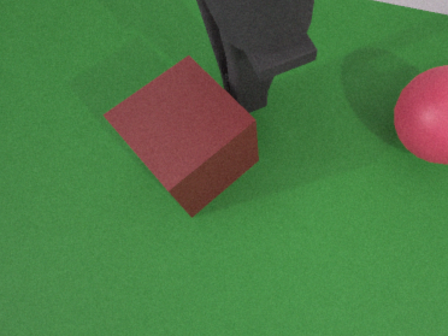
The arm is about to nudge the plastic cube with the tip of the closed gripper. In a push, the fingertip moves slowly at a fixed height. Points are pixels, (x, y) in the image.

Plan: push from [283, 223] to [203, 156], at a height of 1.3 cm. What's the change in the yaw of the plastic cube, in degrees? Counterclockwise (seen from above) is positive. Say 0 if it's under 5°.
0
